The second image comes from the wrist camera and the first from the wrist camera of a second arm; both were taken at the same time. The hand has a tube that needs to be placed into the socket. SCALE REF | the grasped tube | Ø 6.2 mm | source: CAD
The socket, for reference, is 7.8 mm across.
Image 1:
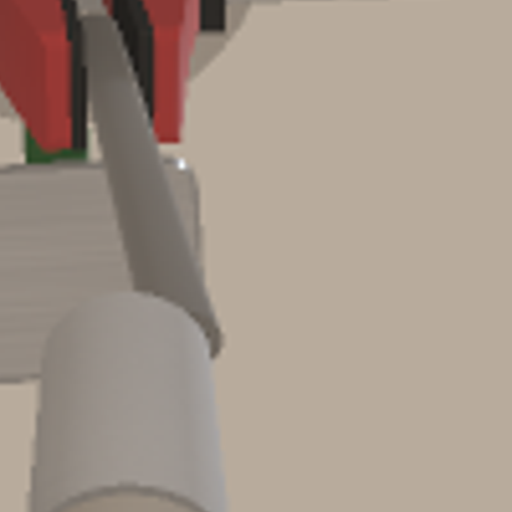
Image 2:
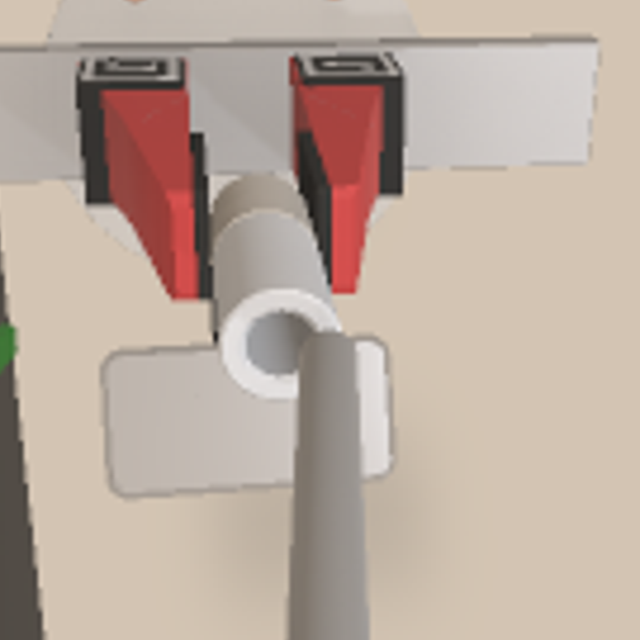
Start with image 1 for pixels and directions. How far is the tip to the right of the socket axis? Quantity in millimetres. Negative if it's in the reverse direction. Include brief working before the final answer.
Tip at (185, 344), socket at (126, 362)
Gap along the axis ≈ 2.7 mm
Pushed straight in, it lands at (186, 362)
Its miss has a component of 60.2 px right
Scale that way ≈ 12.35 px/mm
Offset = 60.2 / 12.35 = 4.9 mm
=> 4.9
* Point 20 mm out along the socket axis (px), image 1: (125, 243)
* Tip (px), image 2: (328, 355)
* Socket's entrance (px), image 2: (281, 347)
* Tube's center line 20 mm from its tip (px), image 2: (328, 455)
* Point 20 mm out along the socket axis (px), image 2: (298, 441)
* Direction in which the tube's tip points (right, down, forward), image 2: [-0.03, -0.46, 0.89]
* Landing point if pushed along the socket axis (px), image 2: (325, 344)
